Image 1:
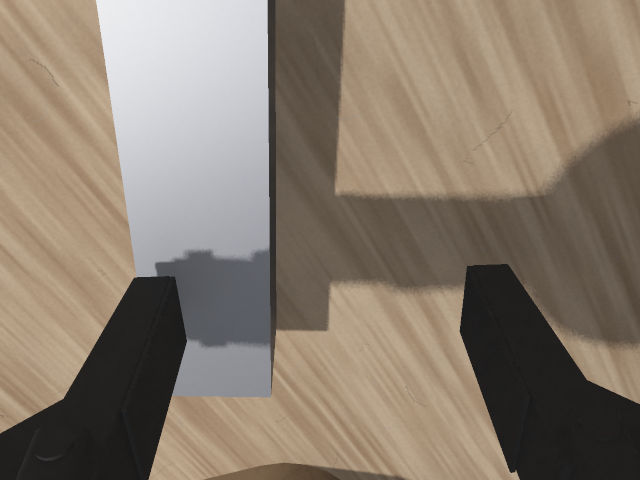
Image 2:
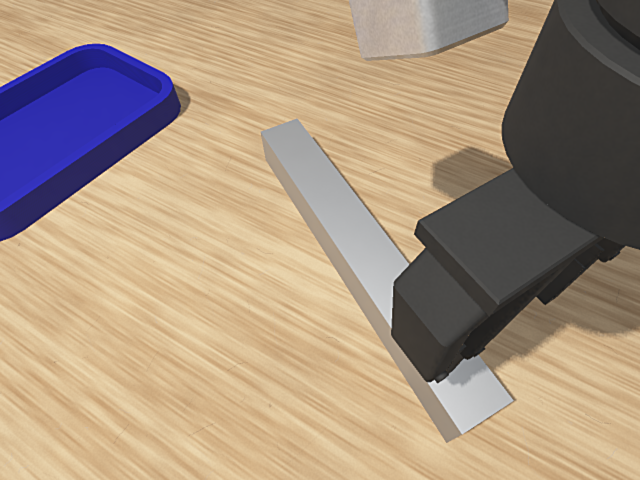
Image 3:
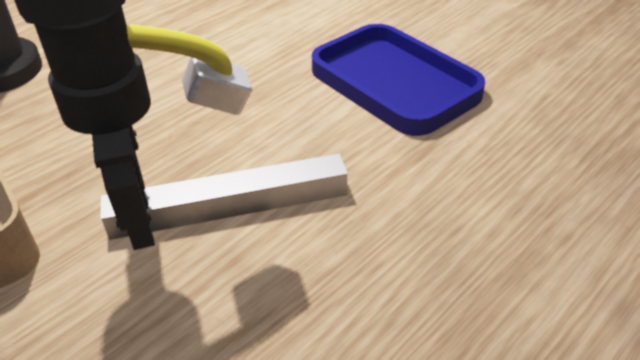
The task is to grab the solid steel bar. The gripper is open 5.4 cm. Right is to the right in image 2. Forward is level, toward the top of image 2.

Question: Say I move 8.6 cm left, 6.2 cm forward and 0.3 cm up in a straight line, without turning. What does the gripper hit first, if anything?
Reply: Nothing
